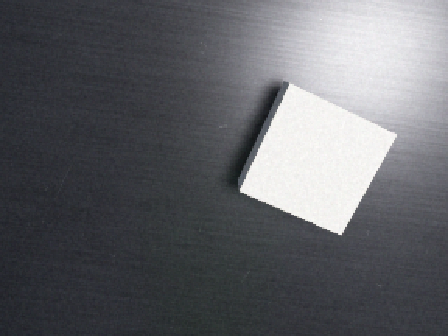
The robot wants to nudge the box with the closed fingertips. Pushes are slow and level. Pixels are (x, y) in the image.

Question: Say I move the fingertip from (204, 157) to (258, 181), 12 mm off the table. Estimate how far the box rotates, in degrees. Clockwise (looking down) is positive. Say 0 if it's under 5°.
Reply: -14
